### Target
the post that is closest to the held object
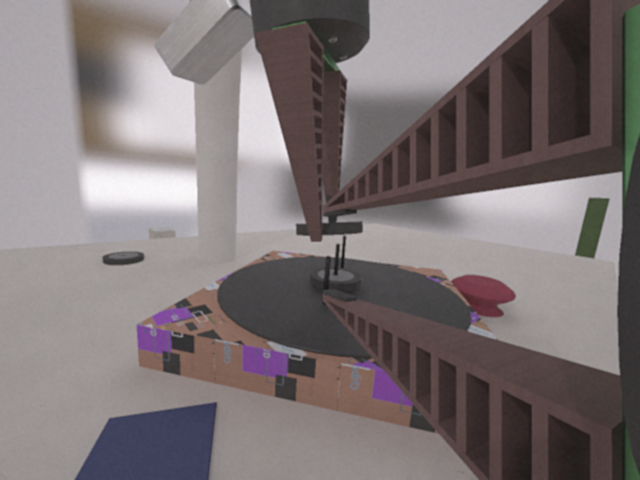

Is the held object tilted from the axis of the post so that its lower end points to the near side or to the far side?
Near side

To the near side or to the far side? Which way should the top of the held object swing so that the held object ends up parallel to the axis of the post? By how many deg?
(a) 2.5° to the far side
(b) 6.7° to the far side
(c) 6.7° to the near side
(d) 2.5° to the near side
c

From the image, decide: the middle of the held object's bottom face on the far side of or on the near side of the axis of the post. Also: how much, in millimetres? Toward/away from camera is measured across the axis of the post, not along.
Can't tell exactly from this view: somewhere between 7 mm to the near side and 7 mm to the far side. A closer look or another angle would help.
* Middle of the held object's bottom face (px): (329, 233)
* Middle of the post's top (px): (328, 255)
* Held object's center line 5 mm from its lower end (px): (329, 227)
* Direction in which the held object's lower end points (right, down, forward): [0.04, 1.00, 0.06]
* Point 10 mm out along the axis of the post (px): (329, 243)
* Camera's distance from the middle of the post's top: 22.3 cm
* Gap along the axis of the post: 19 mm
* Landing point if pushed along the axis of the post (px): (327, 256)
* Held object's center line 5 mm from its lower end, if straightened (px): (329, 227)
